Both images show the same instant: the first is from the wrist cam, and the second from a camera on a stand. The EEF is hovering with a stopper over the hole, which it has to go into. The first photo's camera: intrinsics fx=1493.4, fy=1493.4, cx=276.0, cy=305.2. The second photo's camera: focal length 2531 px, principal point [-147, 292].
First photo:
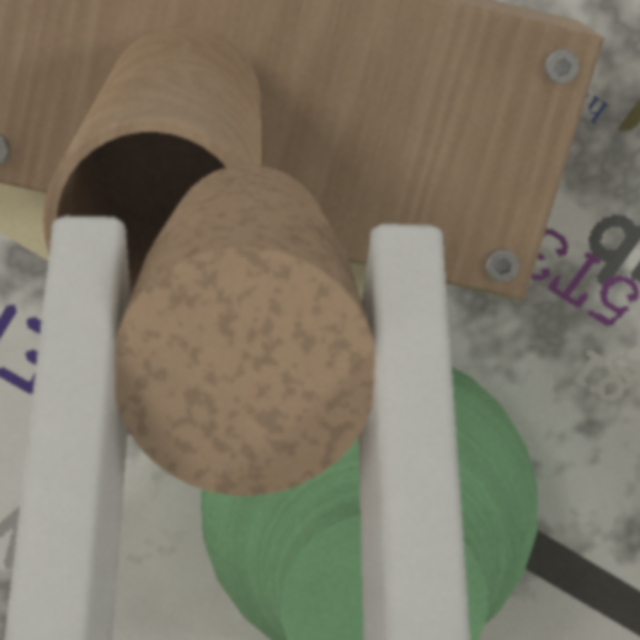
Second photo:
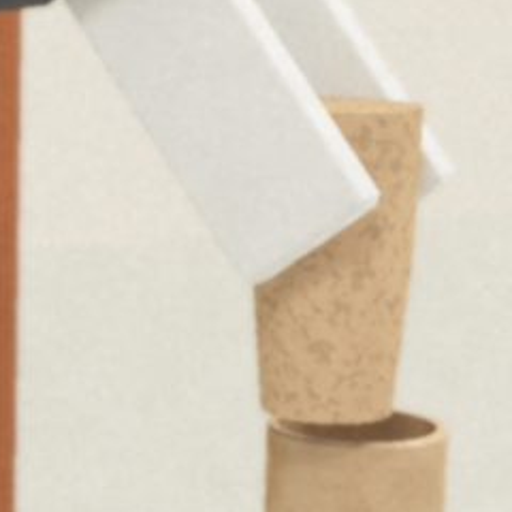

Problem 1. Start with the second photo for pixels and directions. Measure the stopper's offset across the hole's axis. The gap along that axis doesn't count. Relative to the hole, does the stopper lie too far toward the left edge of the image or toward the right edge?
It lies too far toward the left edge.
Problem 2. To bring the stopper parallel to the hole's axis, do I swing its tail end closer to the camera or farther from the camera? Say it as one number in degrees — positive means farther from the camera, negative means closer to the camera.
0
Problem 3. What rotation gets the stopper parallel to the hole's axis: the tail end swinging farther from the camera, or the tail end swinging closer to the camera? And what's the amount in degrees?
0 degrees
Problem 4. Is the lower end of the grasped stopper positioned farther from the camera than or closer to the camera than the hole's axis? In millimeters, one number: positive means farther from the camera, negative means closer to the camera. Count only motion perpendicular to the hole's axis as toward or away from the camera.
-9.6
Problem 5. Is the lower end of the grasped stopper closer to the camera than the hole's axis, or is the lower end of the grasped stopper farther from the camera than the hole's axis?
closer
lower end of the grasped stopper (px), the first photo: [248, 241]
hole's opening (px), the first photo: [152, 226]
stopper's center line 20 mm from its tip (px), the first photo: [246, 301]
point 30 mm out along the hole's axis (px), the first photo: [129, 315]
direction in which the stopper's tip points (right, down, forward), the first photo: [-0.01, -0.32, 0.95]
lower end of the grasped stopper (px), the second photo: [325, 409]
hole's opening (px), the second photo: [357, 424]
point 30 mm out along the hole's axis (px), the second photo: [365, 198]
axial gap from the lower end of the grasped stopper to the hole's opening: 4.0 mm
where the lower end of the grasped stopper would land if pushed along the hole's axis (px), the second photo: [324, 439]
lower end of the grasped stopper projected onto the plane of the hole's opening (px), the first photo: [248, 231]
